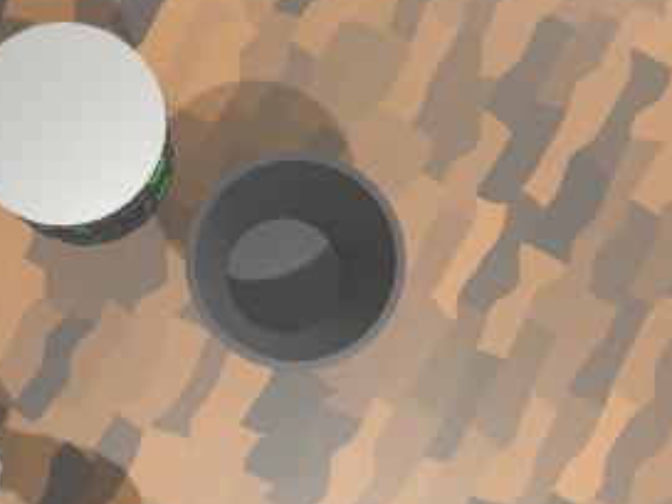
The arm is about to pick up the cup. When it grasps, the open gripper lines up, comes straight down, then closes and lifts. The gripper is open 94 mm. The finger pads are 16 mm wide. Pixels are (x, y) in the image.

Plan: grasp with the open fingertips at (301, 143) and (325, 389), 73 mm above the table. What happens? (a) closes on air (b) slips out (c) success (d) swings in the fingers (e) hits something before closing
c
